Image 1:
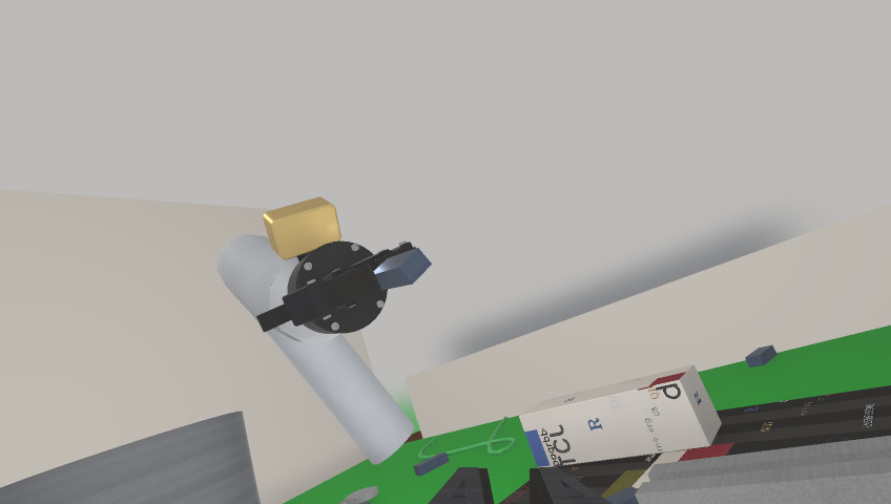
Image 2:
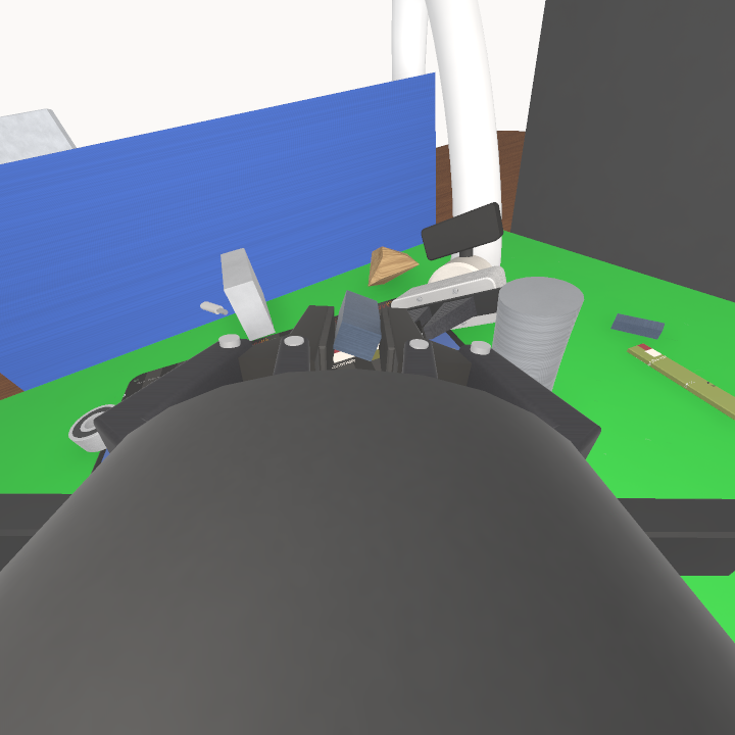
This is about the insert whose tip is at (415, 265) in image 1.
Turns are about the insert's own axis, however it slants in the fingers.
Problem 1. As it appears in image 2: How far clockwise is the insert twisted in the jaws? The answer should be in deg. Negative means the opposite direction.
19
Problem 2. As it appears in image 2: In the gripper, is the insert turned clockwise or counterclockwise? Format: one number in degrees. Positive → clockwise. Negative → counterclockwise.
19
